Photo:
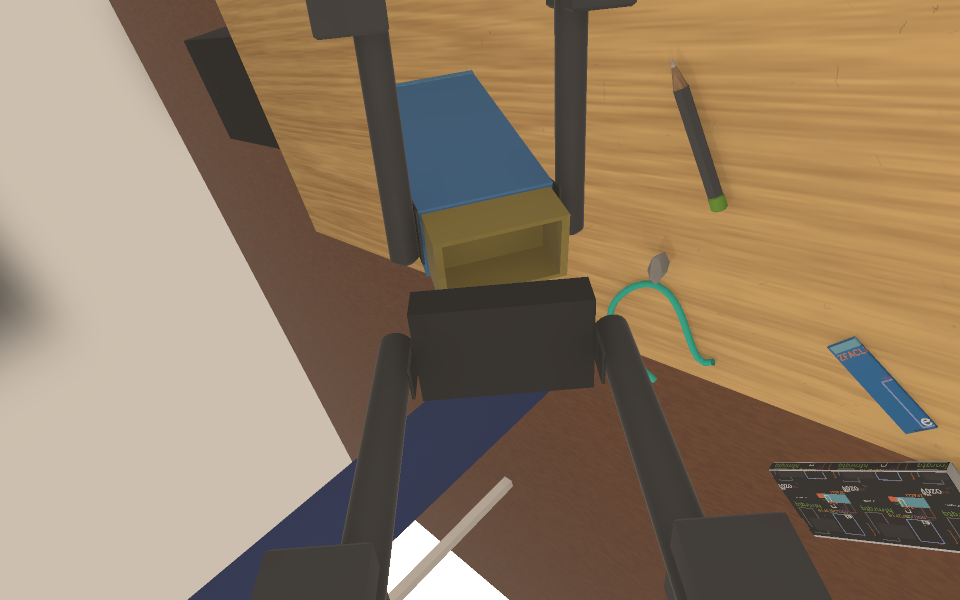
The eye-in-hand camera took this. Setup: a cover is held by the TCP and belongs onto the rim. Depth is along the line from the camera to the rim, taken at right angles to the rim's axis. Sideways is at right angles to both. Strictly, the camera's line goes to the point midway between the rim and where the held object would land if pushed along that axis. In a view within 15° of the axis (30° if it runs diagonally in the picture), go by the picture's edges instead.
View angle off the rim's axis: 43°
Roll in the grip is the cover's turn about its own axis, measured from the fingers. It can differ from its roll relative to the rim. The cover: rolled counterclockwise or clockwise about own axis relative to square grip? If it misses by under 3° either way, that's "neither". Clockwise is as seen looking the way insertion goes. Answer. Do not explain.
neither
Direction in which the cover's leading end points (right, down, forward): [-0.02, -0.55, 0.83]
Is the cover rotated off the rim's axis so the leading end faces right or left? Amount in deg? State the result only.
Right, 11°
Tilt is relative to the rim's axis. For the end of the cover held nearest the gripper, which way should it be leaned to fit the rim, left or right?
right
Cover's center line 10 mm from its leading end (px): (504, 348)
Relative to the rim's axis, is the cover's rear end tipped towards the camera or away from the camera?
Towards
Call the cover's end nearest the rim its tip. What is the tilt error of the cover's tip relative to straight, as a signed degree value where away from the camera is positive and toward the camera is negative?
+14°
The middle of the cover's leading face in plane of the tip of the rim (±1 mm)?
No
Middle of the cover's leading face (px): (502, 327)
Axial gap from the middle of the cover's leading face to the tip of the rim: 26 mm
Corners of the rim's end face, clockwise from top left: (432, 245), (570, 214), (567, 275), (441, 306)
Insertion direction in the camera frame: [-0.28, -0.65, 0.71]
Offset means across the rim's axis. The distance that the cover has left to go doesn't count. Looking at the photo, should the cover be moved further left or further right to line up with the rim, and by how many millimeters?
Further right, 10 mm
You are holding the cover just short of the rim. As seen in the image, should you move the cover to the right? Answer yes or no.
Yes
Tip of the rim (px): (504, 261)
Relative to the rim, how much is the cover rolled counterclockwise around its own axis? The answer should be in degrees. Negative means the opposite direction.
0
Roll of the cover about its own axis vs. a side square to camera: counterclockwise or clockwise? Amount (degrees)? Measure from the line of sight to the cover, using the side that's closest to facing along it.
Clockwise, 1°
